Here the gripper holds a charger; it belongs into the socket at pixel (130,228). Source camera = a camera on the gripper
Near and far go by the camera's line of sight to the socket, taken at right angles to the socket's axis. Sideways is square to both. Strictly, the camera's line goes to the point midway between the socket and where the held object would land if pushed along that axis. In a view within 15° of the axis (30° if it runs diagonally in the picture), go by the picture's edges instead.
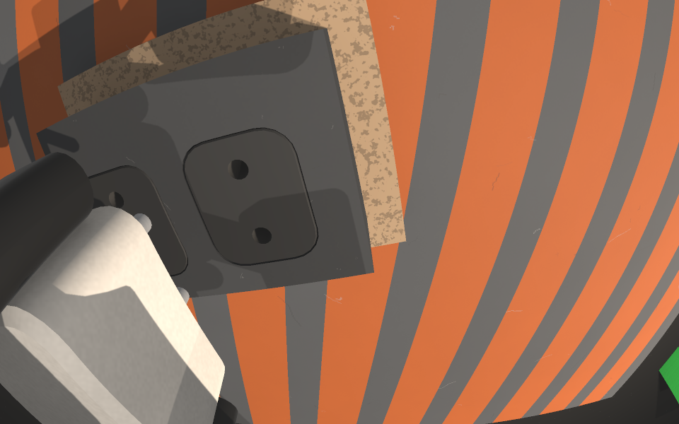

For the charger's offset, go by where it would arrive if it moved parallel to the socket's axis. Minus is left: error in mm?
10.9 mm
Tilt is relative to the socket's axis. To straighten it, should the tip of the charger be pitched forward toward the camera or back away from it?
The tip should be pitched forward toward the camera.
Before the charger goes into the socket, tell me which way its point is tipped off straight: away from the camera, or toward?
Away
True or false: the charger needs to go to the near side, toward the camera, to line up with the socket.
False
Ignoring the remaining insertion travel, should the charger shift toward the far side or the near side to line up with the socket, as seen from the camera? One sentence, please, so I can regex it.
It should shift toward the far side.
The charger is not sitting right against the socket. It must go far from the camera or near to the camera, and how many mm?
Far from the camera, by 19.5 mm.
